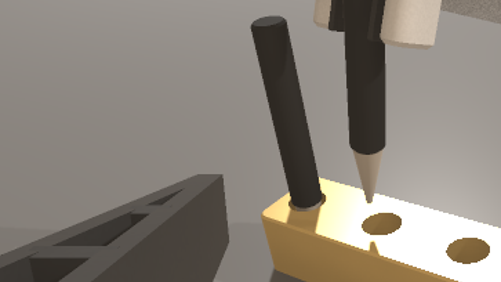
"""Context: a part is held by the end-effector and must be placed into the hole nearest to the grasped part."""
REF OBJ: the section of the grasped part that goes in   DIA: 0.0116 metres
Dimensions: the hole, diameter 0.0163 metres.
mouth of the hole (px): [381, 223]
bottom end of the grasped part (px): [369, 202]
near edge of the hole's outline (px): [383, 235]
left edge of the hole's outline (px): [361, 227]
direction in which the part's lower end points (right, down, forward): [-0.01, 0.75, 0.66]
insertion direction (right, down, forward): [0.11, 0.82, 0.56]
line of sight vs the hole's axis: 56°
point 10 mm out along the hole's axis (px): [378, 202]
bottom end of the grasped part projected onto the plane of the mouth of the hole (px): [373, 224]

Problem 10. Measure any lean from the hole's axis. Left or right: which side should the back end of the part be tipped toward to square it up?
Left

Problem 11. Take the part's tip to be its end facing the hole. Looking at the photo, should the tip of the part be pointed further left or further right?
It should be pointed further right.

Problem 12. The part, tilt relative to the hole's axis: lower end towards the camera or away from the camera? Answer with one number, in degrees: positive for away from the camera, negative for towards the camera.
8

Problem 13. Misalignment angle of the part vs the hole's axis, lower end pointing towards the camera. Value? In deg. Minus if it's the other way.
-8
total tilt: 10°
